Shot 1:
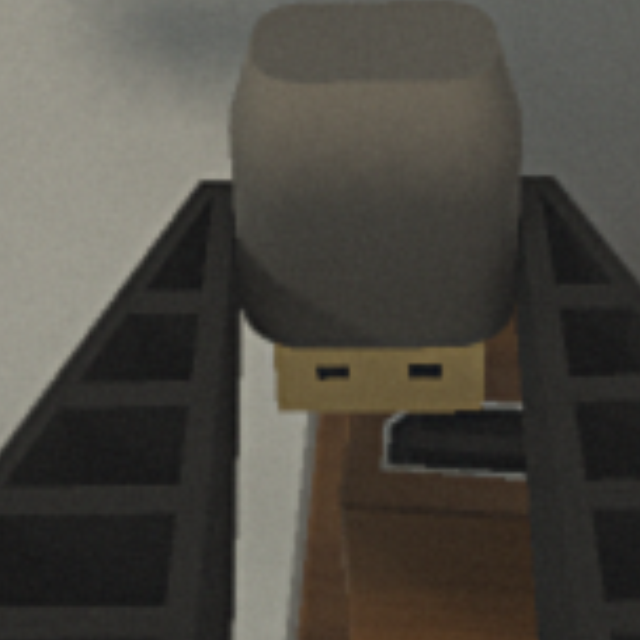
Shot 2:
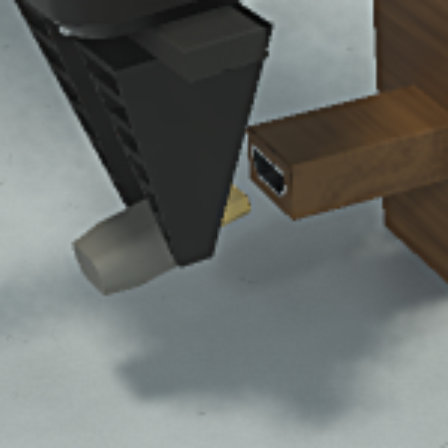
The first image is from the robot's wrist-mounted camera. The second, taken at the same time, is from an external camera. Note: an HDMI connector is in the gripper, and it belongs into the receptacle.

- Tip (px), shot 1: [379, 387]
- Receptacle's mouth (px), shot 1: [487, 439]
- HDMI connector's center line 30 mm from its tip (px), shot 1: [374, 51]
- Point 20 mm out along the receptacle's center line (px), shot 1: [496, 301]
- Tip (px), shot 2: [237, 194]
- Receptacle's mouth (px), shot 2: [268, 173]
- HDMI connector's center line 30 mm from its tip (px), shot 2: [92, 267]
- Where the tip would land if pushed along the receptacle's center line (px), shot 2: [284, 182]
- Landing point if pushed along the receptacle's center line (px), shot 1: [381, 449]
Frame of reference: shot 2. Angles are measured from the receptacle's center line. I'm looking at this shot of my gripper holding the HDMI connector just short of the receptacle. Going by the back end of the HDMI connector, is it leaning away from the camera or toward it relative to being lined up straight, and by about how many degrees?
Away from the camera, 6°
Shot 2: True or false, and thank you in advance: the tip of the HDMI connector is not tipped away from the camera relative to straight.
True
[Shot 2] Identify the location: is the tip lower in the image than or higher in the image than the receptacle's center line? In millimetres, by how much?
Lower, 2 mm
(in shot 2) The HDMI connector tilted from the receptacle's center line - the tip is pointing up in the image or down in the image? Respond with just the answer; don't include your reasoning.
Up
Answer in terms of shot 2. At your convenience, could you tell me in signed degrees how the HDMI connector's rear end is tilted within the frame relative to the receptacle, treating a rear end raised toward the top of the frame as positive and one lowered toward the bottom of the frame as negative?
-12°
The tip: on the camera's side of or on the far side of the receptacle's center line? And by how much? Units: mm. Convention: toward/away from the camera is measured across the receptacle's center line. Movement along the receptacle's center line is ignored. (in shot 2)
Camera's side, 7 mm
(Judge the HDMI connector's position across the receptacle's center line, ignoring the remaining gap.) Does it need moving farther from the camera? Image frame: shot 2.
Yes.
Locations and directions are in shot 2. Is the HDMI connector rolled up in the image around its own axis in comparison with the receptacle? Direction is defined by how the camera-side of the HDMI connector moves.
Yes
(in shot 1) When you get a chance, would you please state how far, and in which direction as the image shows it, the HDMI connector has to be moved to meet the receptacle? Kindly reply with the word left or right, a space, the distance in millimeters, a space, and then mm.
right 8 mm
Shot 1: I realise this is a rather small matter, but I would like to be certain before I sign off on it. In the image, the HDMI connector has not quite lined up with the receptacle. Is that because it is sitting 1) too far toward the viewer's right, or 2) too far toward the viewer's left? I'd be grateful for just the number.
2
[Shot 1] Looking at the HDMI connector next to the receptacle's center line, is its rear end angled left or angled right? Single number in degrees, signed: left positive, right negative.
0
